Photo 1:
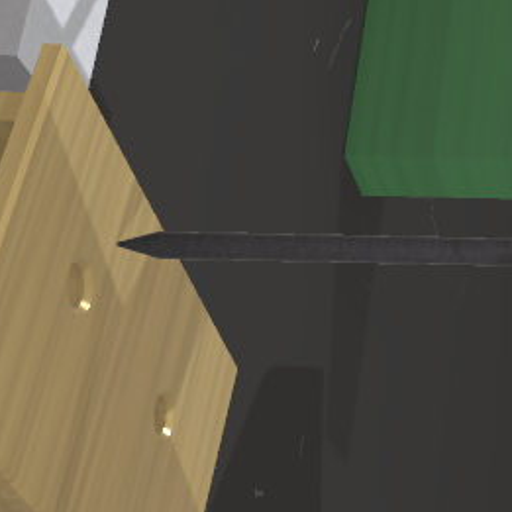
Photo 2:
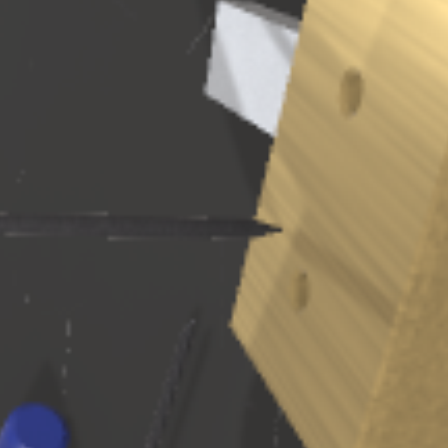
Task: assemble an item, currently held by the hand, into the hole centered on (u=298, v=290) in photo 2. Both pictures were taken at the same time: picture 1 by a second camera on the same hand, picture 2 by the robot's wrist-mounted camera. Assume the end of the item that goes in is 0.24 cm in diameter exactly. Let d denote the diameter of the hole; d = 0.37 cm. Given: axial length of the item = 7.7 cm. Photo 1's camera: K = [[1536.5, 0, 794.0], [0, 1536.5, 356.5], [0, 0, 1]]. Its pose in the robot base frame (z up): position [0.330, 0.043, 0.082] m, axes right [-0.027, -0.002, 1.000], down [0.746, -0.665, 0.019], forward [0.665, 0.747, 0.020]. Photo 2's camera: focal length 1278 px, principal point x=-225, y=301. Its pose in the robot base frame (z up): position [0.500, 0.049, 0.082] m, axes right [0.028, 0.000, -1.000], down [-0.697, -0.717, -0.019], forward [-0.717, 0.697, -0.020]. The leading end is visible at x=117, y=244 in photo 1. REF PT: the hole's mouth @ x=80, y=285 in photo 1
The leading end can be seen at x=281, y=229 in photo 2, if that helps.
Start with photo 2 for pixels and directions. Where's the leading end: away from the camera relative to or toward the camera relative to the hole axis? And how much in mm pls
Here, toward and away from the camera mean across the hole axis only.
away, 4 mm
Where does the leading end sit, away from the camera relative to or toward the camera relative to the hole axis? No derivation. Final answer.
away
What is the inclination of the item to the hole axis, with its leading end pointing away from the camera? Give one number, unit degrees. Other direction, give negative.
0
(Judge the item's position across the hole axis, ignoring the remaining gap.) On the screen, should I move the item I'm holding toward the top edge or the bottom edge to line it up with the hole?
bottom
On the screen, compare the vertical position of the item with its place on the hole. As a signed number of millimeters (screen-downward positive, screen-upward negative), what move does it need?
+6 mm
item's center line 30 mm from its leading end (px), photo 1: x=470, y=251
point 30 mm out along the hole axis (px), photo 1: x=452, y=292
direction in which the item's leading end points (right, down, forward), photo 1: [-1.00, -0.02, -0.02]
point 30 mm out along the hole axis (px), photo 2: x=3, y=285
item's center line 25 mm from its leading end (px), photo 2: x=42, y=224
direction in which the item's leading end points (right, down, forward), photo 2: [1.00, 0.02, 0.02]
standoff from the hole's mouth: 0 mm
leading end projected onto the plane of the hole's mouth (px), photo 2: x=283, y=229
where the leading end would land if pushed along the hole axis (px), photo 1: x=115, y=244
